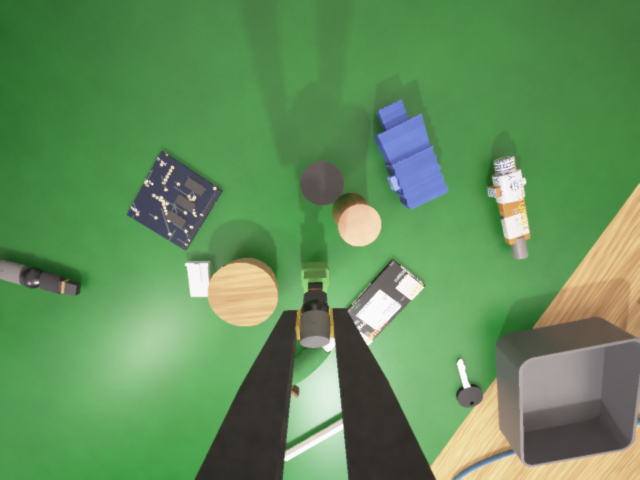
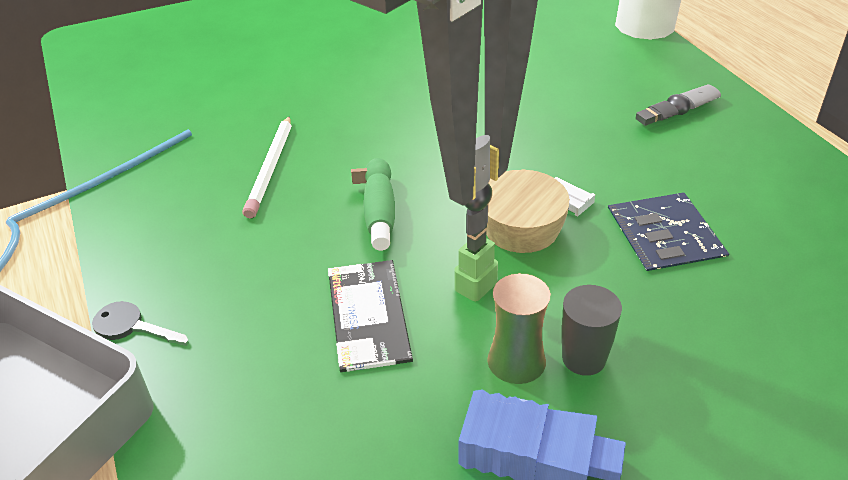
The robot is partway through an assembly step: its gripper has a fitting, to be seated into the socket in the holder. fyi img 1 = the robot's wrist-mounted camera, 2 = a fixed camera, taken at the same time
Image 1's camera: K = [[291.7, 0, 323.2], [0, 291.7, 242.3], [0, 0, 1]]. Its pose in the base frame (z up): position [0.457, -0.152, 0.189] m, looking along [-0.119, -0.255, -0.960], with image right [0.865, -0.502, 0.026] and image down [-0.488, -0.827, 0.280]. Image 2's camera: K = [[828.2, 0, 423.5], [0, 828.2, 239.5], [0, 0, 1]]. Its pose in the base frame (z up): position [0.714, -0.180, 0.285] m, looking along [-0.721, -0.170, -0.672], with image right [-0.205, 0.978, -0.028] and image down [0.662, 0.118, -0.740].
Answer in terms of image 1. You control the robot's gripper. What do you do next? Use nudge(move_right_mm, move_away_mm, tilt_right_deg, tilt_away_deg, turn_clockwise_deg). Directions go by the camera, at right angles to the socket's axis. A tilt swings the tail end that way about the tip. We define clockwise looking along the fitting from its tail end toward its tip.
nudge(0.0, 0.0, 0, 0, 0)
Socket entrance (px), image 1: (315, 286)
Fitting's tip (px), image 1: (315, 286)
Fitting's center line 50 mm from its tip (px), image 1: (315, 327)
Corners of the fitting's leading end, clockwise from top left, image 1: (308, 283), (321, 283), (321, 289), (308, 290)
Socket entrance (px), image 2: (476, 246)
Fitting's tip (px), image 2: (476, 245)
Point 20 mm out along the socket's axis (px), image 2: (477, 216)
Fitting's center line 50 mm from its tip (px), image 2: (478, 164)
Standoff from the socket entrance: 0.9 mm
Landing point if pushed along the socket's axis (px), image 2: (476, 246)
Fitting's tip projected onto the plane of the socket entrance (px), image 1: (315, 286)

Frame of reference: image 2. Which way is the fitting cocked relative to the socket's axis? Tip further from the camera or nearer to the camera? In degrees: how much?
0°
